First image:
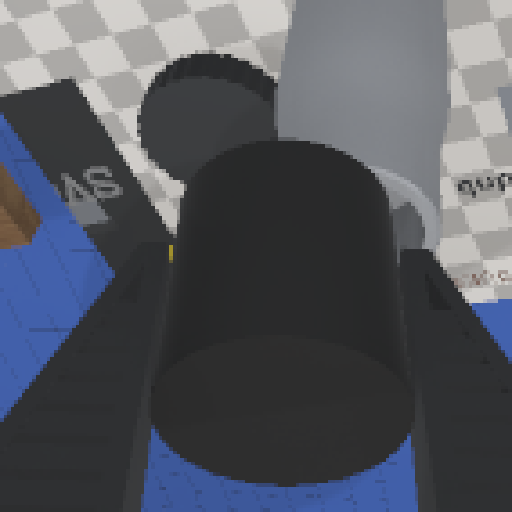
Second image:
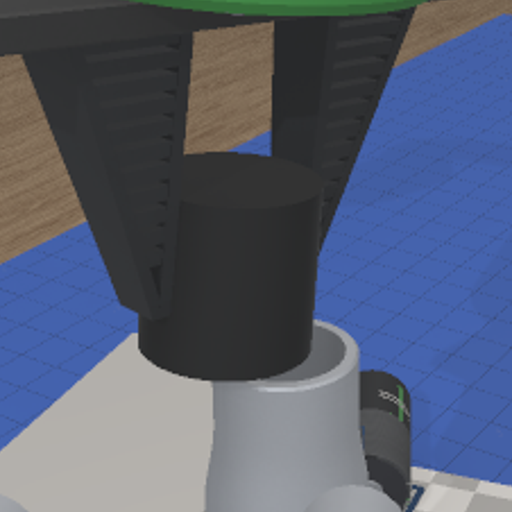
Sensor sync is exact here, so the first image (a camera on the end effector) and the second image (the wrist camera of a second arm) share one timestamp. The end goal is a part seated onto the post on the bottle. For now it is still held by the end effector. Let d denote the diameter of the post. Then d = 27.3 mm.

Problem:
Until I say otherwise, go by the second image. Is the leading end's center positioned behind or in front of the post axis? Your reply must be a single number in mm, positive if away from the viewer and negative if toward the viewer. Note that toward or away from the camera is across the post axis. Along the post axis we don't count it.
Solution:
-2.7
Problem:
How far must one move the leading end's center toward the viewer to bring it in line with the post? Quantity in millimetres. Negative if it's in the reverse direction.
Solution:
-2.7
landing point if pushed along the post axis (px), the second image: (225,360)
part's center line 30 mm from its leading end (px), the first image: (281,404)
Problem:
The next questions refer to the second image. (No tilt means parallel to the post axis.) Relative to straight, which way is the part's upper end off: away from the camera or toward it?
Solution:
Its upper end is off away from the camera.
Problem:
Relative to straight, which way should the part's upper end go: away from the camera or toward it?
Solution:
Its upper end should go toward the camera.
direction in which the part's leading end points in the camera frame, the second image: [-0.10, 0.96, 0.28]
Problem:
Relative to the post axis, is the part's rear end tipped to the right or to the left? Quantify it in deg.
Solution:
right, 5°
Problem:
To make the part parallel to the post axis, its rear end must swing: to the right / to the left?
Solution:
left
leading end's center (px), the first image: (285,216)
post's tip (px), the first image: (351,231)
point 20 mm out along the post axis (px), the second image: (284,253)
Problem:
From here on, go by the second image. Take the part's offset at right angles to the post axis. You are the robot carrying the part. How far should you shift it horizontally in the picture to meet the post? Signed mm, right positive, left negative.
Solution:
+10.9 mm
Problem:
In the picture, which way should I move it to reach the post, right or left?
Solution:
right
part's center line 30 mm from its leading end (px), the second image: (234,187)
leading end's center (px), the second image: (225,344)
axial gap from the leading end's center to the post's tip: 3.5 mm
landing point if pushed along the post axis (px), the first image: (288,199)
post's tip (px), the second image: (285,350)
